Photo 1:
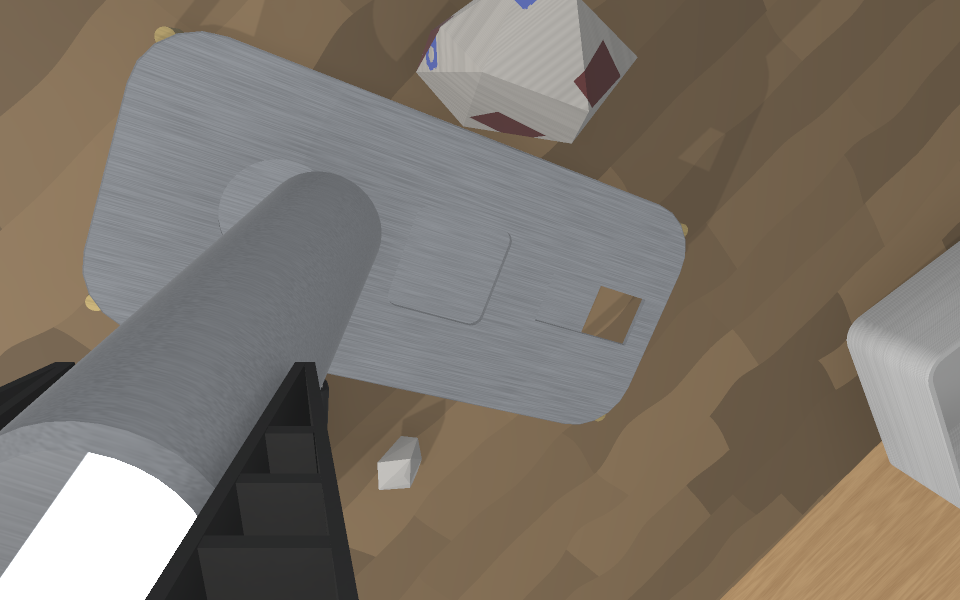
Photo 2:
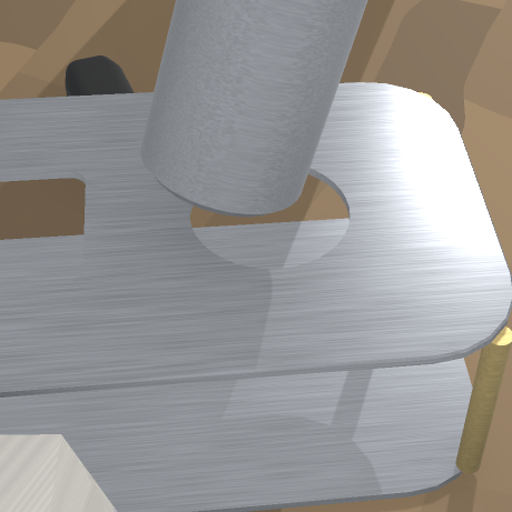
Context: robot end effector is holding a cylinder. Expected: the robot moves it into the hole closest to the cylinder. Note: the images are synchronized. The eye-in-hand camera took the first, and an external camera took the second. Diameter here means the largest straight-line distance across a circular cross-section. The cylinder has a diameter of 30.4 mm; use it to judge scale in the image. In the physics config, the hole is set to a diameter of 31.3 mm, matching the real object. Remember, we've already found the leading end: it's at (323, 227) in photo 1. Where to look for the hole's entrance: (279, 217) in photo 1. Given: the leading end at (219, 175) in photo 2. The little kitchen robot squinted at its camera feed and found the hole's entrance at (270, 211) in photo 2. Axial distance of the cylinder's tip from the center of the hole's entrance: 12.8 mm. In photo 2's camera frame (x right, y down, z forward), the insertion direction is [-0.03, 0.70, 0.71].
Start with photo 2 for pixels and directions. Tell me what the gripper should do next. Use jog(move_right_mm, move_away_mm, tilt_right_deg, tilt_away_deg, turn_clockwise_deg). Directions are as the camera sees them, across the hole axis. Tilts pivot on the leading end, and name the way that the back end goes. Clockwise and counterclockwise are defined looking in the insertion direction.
jog(9.4, 4.0, -15, -10, 0)
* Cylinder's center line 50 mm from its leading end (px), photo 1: (270, 302)
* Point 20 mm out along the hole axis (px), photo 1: (285, 236)
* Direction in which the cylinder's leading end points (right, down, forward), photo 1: [0.00, -0.38, 0.93]
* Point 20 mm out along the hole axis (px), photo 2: (270, 130)
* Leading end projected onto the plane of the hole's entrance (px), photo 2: (221, 226)
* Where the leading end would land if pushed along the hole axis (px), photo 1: (318, 216)
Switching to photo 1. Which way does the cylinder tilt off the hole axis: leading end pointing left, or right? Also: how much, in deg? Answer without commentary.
Right, 18.4 deg
